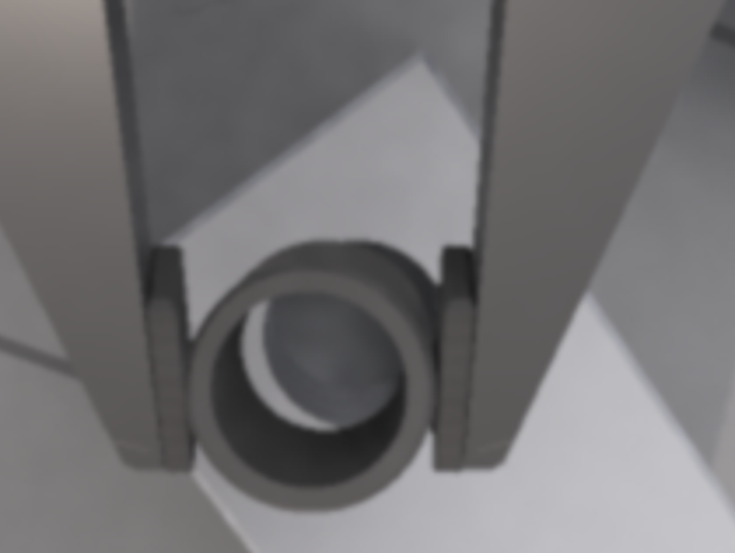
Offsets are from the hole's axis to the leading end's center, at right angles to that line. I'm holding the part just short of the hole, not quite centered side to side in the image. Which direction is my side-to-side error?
Leftward.
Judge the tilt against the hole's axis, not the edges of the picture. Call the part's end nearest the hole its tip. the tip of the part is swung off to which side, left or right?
right
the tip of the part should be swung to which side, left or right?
left
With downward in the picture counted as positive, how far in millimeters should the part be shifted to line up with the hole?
+1.2 mm
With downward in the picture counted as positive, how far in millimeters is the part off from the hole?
-1.2 mm
